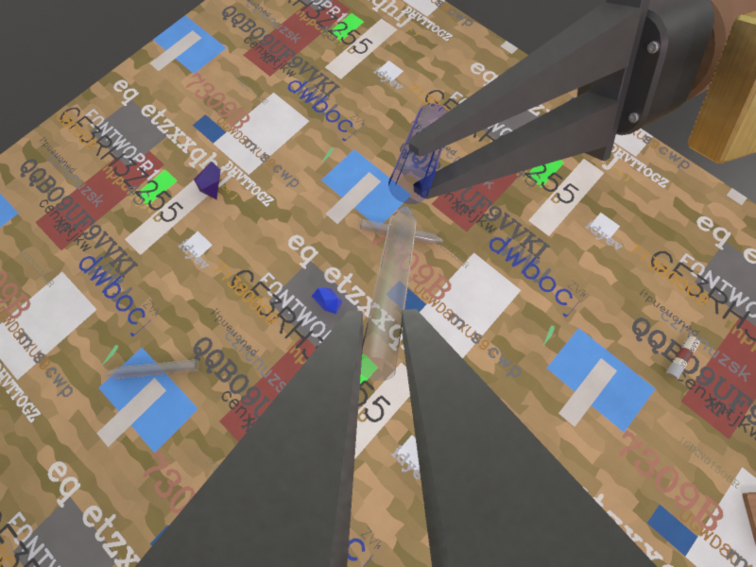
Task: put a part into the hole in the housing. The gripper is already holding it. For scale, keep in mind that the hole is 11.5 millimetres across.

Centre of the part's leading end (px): [405, 209]
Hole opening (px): [408, 187]
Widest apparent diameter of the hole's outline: 27 px
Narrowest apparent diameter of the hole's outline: 22 px
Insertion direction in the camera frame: [0.26, -0.72, 0.64]
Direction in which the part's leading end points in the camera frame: [0.15, -0.67, 0.73]
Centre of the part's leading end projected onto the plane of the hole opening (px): [407, 203]

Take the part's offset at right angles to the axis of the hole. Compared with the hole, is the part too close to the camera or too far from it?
Too far

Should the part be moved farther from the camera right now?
No

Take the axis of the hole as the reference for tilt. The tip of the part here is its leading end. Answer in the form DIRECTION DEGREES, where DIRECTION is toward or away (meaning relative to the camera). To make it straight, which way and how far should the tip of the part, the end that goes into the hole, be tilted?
toward 7

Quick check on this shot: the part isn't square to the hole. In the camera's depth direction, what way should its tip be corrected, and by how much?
Toward the camera, 7°
